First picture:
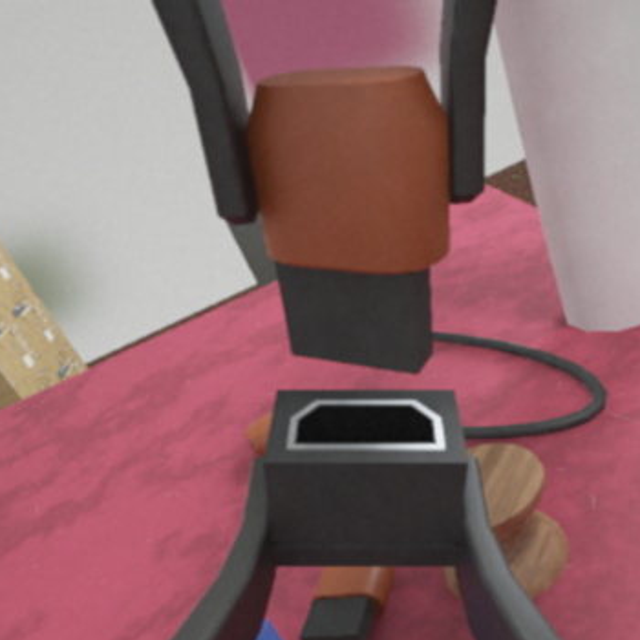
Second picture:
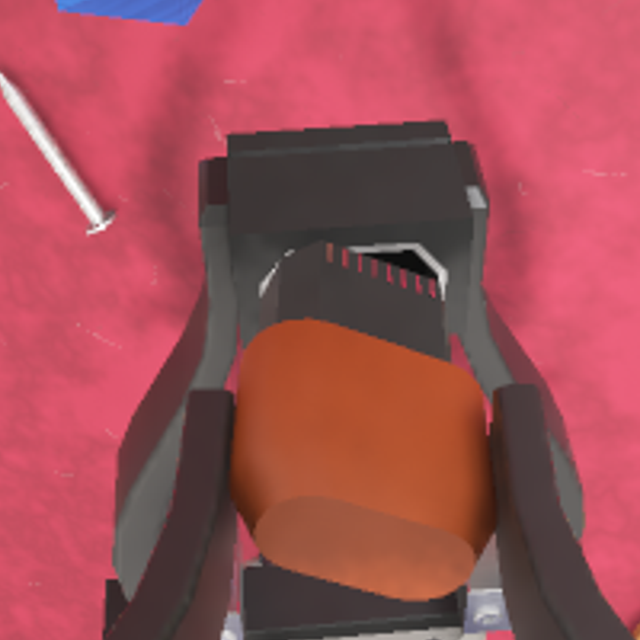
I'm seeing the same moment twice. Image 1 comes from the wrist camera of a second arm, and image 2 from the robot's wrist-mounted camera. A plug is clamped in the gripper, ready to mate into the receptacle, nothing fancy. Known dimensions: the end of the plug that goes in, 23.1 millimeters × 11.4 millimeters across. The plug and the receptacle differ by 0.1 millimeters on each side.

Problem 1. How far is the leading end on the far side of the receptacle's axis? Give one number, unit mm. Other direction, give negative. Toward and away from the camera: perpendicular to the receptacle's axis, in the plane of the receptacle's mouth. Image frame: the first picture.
+7.4
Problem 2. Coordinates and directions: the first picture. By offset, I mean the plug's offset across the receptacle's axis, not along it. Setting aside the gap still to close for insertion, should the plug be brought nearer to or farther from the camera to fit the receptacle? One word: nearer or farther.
nearer
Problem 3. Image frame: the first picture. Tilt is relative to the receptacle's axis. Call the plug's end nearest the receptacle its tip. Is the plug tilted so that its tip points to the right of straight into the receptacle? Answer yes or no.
yes
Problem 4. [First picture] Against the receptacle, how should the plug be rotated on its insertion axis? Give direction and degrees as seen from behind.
Anticlockwise 25°
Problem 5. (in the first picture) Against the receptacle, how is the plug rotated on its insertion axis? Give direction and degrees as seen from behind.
Clockwise 25°
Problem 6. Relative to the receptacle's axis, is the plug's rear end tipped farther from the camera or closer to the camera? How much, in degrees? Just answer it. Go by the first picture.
farther, 1°
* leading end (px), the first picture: (367, 349)
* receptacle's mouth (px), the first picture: (365, 423)
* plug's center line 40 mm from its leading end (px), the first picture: (339, 85)
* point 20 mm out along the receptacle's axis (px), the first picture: (365, 317)
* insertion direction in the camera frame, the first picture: [0.00, 0.79, 0.61]
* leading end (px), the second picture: (362, 292)
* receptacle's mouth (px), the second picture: (353, 286)
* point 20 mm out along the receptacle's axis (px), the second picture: (369, 388)
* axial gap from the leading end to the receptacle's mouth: 10.2 mm
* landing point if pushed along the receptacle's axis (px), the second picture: (354, 243)
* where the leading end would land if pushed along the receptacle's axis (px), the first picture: (366, 398)
